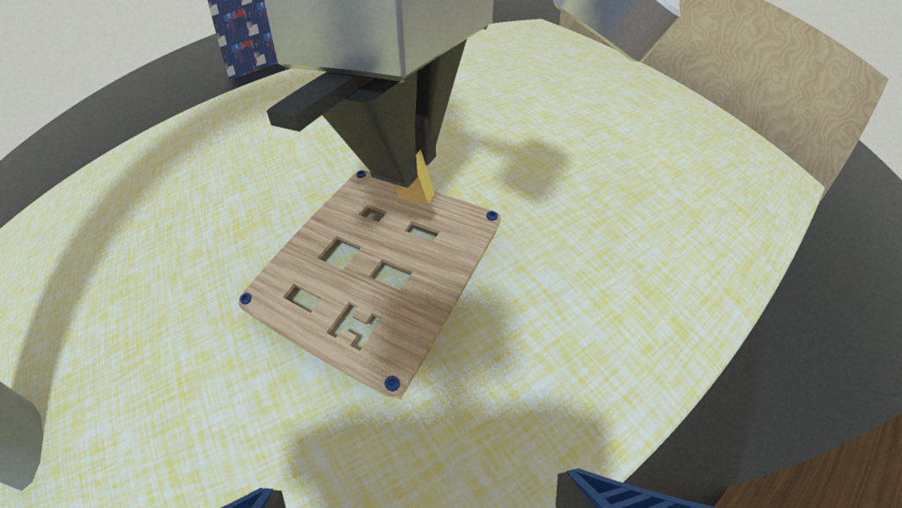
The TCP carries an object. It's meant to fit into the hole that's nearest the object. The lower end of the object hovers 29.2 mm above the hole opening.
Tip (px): [416, 196]
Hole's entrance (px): [422, 230]
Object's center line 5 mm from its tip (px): [414, 189]
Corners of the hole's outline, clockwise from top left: [411, 221], [440, 231], [433, 241], [404, 230]
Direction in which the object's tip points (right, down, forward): [0.19, 0.58, 0.79]
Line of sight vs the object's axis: 48 deg
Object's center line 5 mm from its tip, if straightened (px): [416, 188]
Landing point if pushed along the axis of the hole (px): [420, 235]

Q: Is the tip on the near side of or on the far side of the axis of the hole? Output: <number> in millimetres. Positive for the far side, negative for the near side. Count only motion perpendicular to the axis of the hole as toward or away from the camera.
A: -3.2

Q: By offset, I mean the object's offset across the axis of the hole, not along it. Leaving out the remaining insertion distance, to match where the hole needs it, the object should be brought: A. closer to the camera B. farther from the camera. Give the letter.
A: B

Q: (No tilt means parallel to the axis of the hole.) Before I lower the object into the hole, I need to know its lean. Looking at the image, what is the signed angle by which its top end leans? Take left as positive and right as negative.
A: 11°
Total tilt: 12 deg
